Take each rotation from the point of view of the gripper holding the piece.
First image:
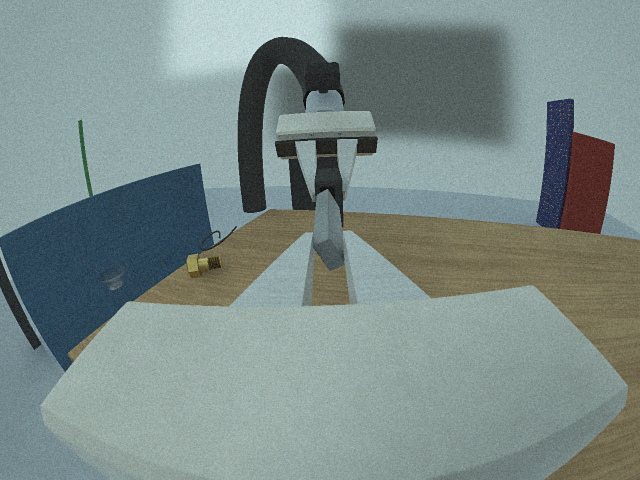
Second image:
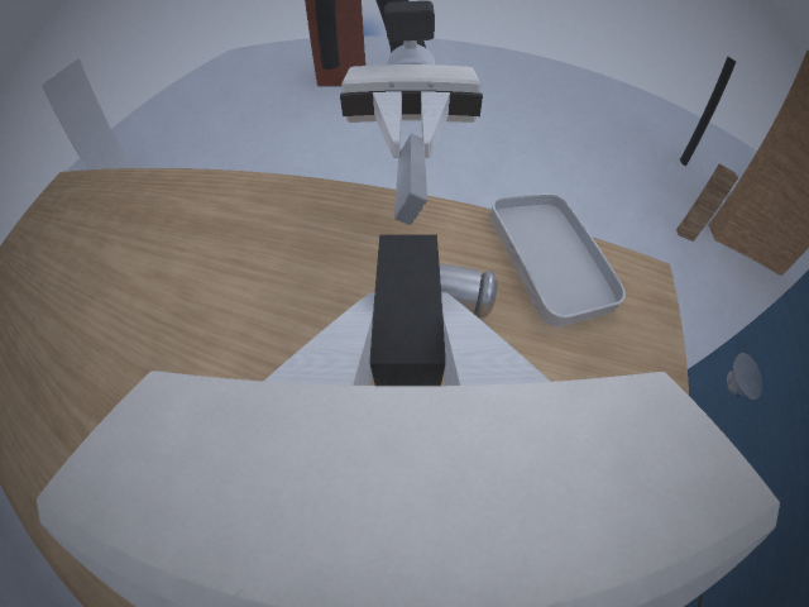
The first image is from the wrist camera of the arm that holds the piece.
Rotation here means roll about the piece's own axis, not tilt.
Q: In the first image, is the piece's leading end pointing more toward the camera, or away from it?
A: Away

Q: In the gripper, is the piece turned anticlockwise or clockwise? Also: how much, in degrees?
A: Anticlockwise, 27.6 degrees
